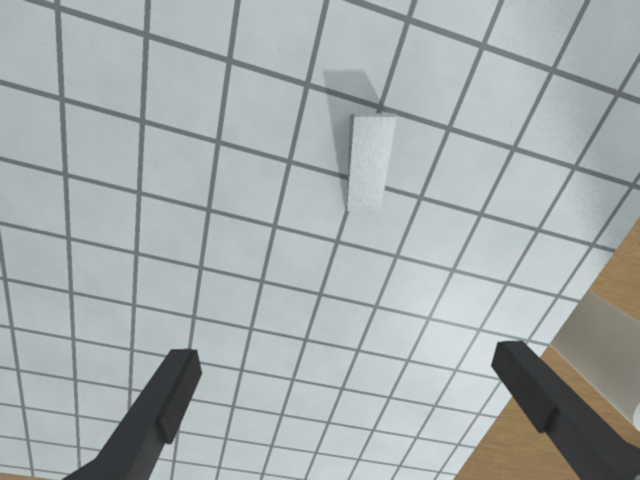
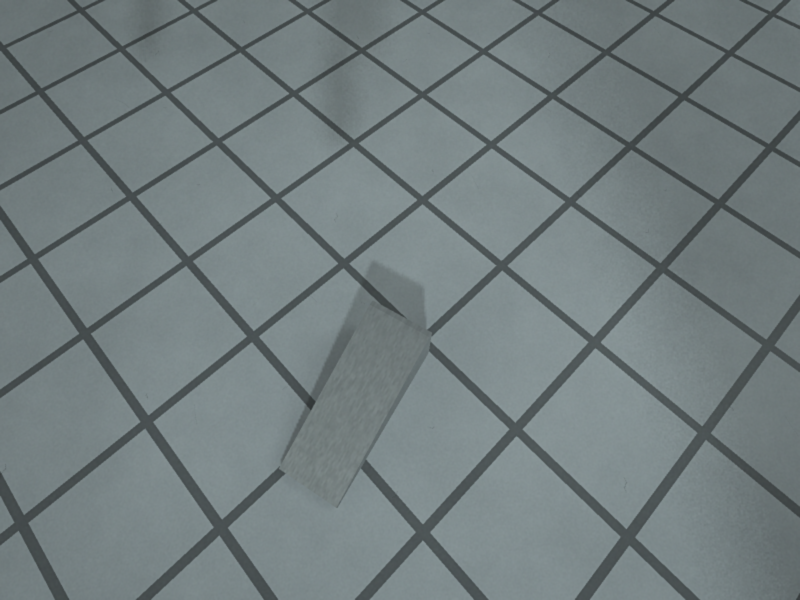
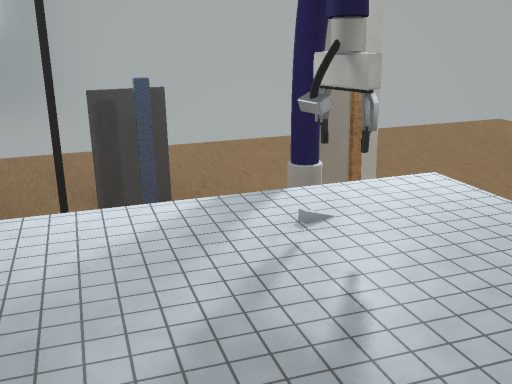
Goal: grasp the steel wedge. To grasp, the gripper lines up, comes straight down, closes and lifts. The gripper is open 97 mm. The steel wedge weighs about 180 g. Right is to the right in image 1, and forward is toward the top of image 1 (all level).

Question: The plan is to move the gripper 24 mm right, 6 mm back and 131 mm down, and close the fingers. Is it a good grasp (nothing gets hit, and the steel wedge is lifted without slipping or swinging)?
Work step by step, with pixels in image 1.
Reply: Open fingertips: [295, 233] and [424, 230]
Their height above the table: 6 mm
Way in: clear.
Between the pads: nothing. They close 21 mm to the side of it.
Answer: No

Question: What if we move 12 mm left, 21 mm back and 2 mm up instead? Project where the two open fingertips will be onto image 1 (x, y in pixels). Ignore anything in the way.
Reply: [171, 413] and [449, 405]

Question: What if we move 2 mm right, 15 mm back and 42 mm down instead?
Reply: [240, 317] and [441, 312]

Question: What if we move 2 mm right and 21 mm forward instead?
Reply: [194, 306] and [514, 298]
